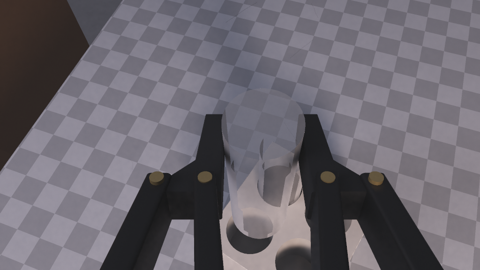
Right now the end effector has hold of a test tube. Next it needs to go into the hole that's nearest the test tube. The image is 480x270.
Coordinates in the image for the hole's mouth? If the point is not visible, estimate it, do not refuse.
(249, 230)
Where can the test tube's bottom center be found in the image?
(258, 212)
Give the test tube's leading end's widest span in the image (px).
48 px
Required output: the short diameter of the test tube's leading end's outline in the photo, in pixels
46 px
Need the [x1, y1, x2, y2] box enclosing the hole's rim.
[226, 207, 273, 254]
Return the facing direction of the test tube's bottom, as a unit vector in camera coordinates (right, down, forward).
[0.02, 0.50, 0.86]
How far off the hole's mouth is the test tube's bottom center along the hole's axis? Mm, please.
42.5 mm
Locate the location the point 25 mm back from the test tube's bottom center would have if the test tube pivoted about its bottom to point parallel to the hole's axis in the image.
(259, 194)
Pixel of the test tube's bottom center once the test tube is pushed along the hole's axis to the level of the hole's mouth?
(257, 236)
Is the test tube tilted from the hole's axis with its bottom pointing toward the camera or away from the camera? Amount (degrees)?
0 deg
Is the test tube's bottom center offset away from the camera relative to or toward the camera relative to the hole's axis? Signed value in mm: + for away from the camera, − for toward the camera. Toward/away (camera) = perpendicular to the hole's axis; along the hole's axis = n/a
-3.6
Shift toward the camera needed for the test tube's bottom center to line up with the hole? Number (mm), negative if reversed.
-3.6
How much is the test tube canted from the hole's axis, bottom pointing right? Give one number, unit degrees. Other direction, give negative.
0
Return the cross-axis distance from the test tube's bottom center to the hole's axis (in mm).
6.1 mm
